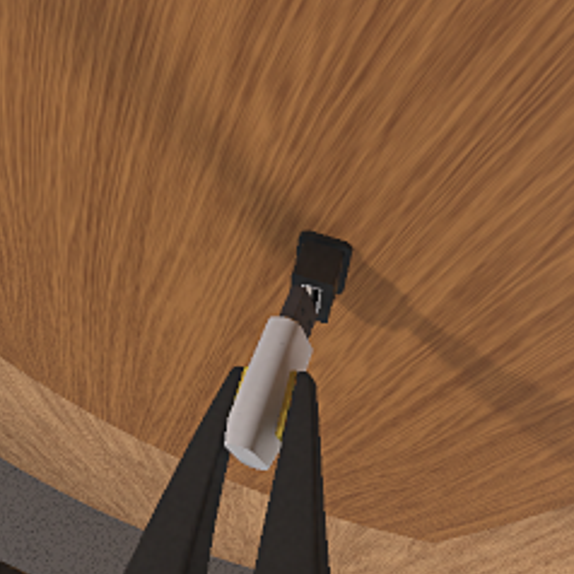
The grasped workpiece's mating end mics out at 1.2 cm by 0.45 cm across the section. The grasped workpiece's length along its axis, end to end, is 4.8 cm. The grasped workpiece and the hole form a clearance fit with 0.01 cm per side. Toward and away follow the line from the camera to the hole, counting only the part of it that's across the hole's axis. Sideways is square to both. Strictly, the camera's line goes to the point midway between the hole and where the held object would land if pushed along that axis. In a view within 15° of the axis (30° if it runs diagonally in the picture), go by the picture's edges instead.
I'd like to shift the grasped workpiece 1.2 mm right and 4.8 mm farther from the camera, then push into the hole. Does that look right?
Not yet. Swing the grasped workpiece's back end 3° right, pivoting on its tip. Roll it 22° clockwise, as seen from its back end. Then make that move, and push it straight in.
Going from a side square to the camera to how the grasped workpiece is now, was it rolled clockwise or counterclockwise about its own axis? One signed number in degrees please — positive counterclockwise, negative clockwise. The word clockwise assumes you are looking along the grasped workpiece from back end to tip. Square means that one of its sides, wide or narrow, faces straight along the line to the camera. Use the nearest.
30
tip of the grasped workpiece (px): (305, 299)
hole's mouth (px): (309, 299)
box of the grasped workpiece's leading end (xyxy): [291, 284, 318, 314]
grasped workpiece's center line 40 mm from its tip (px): (256, 428)
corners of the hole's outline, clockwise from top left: (303, 285), (319, 289), (316, 313), (300, 309)
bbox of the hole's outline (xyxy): [300, 285, 319, 313]
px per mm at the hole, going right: 3.5
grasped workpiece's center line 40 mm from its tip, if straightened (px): (264, 430)
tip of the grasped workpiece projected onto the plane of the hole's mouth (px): (308, 289)
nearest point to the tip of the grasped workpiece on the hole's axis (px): (306, 310)
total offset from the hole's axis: 4.9 mm
